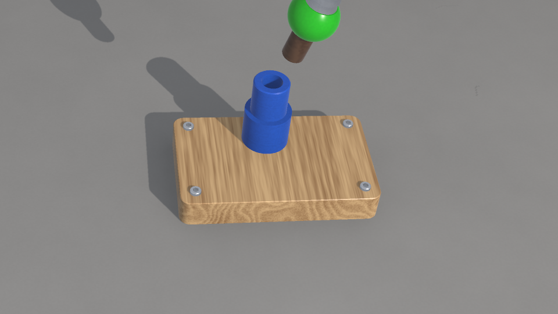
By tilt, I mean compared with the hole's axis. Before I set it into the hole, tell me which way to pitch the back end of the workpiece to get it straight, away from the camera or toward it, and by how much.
Away from the camera by 3.8°
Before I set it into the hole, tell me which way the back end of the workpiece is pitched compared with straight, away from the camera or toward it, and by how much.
Toward the camera by 3.8°
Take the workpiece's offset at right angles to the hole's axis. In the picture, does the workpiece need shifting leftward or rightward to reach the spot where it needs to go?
It needs shifting leftward.
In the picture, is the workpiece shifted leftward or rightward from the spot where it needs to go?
It's shifted rightward.
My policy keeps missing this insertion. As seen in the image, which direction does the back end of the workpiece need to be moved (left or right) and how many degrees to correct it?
Left, 15.3 degrees
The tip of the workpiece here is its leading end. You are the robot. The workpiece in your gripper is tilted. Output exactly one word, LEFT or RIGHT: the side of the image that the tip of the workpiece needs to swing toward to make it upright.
RIGHT
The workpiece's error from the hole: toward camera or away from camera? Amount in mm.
Toward camera, 16.8 mm.
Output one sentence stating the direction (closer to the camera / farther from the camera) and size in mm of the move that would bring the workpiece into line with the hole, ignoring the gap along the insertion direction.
Move it 16.8 mm farther from the camera.
